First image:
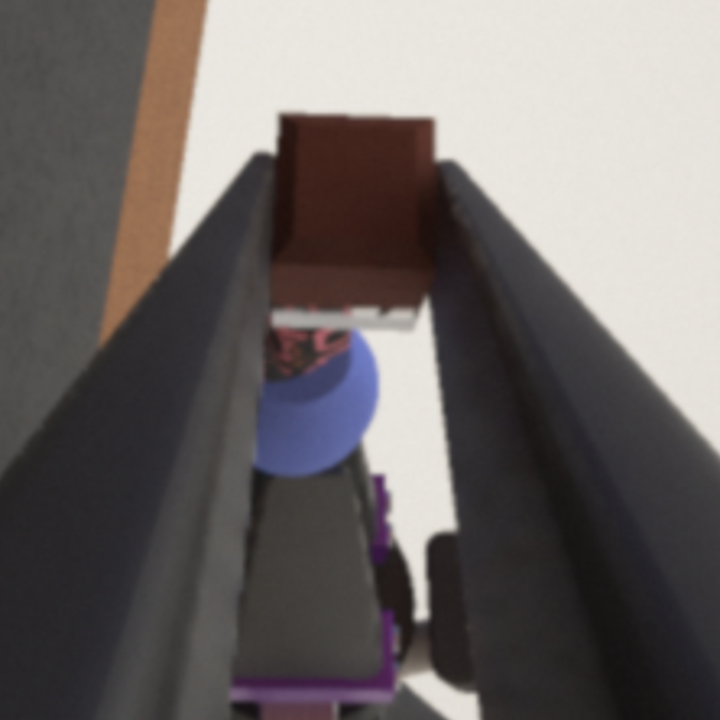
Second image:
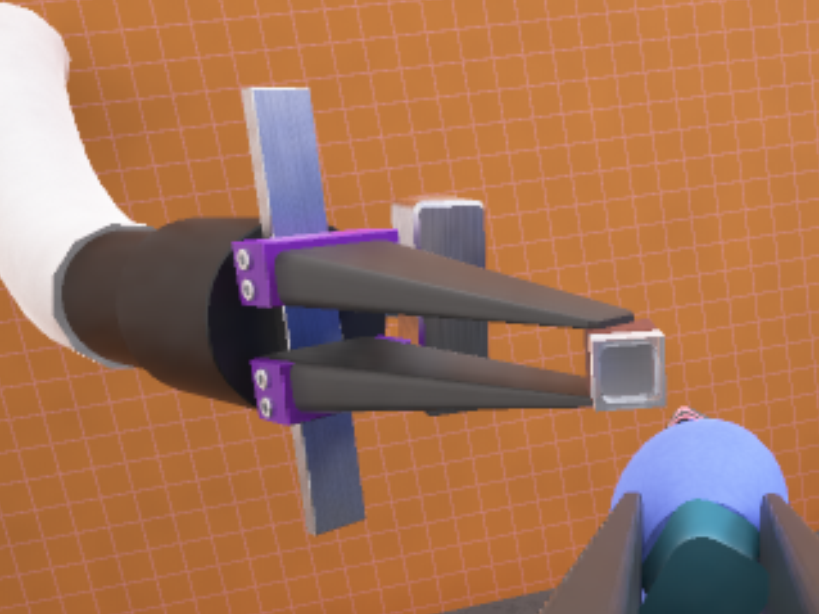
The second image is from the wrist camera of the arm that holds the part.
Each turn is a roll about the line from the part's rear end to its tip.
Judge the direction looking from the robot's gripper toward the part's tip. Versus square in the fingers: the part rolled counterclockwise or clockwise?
clockwise

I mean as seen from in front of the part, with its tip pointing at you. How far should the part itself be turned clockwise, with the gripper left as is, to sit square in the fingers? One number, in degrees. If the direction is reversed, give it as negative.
29

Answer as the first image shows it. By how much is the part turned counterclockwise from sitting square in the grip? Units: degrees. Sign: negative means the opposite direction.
29

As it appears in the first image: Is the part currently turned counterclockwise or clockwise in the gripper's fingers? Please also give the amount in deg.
counterclockwise, 29°
